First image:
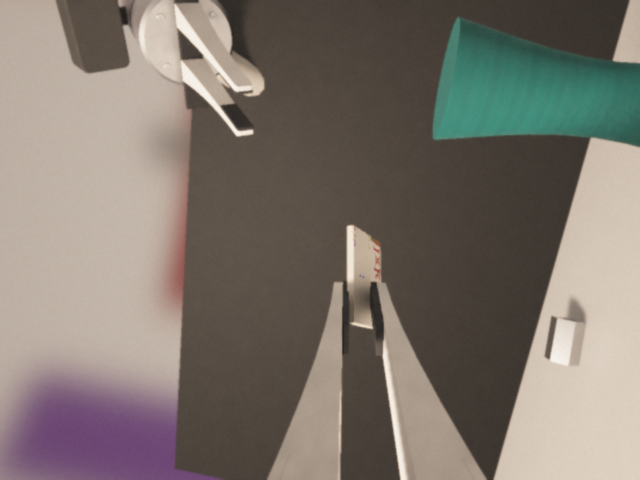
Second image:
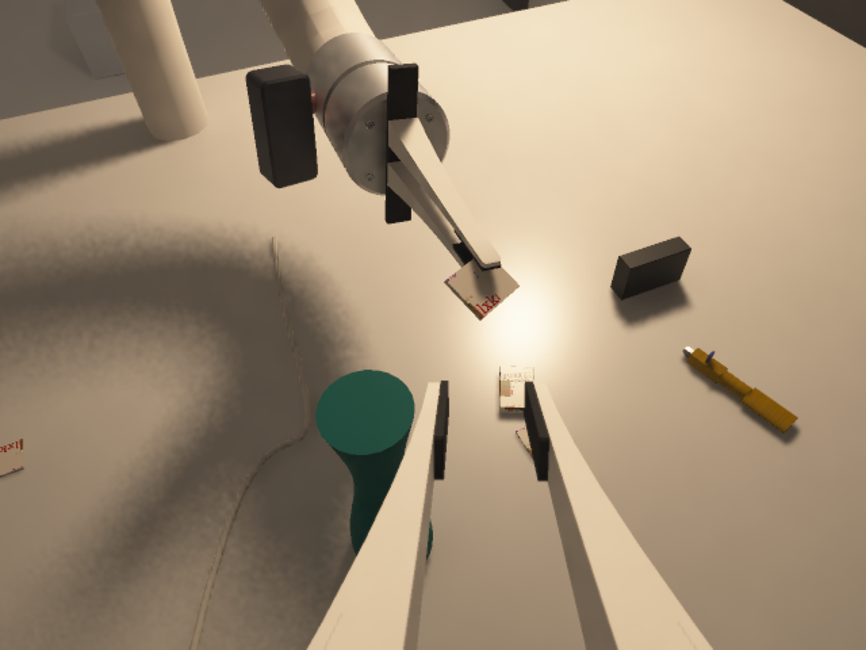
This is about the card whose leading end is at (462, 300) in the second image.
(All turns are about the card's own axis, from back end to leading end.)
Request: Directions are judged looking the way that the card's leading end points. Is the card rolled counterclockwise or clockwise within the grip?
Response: Counterclockwise
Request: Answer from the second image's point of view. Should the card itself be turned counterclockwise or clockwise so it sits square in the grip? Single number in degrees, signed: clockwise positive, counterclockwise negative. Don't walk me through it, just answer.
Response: -25
